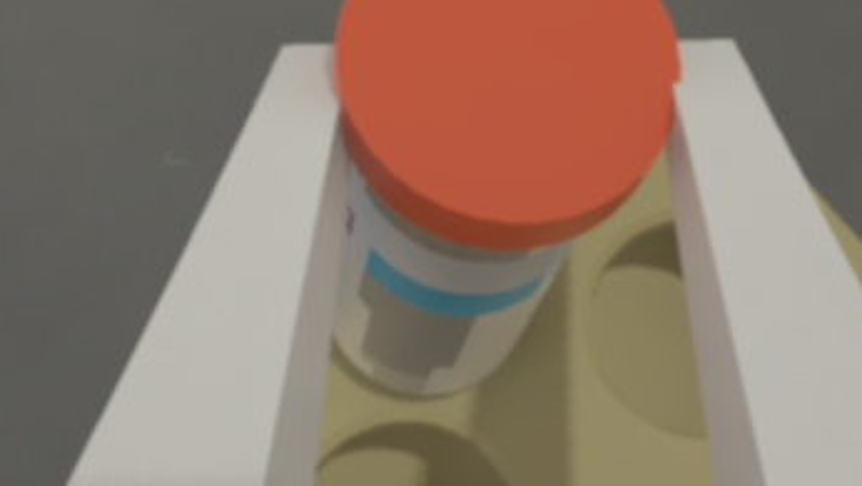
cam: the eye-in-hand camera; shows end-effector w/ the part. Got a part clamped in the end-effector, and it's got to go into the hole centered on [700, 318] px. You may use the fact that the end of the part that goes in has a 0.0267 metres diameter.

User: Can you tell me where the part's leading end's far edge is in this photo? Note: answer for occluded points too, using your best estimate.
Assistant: (436, 208)

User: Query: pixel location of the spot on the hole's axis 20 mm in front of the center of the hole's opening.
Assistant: (717, 267)

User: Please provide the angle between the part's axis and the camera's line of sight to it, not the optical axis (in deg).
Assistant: 19°

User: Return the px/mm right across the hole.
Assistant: 7.6

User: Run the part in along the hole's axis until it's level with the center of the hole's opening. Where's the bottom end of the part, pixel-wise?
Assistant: (427, 309)

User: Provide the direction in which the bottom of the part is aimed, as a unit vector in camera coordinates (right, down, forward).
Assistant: [-0.13, 0.51, 0.85]

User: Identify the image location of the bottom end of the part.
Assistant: (425, 294)

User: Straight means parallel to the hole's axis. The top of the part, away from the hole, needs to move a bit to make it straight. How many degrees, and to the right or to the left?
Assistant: 10° to the left

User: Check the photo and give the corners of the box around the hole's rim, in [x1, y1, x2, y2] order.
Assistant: [591, 215, 810, 429]

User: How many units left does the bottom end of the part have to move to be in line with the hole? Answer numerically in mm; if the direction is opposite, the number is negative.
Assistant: -36.6

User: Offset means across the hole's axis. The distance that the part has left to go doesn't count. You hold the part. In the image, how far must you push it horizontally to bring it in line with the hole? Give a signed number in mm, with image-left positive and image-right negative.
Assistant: -36.6 mm
